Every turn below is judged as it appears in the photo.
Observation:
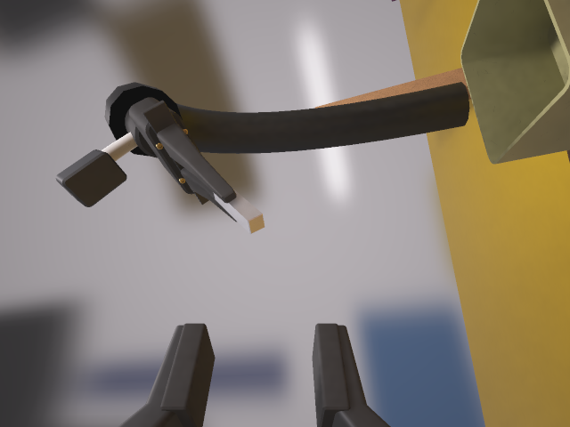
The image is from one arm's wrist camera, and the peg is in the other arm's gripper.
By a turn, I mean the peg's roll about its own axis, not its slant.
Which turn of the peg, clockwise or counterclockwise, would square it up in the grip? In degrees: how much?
counterclockwise, 14°
